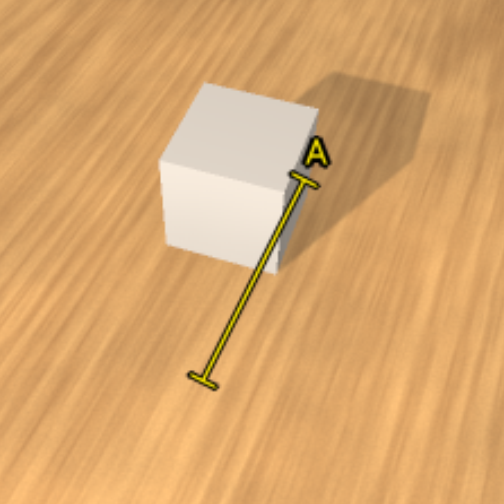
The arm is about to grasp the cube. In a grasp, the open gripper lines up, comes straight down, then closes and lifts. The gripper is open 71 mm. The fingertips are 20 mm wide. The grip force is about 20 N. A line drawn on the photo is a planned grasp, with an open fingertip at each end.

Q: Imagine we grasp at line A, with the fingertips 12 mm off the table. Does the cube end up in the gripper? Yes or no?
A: No
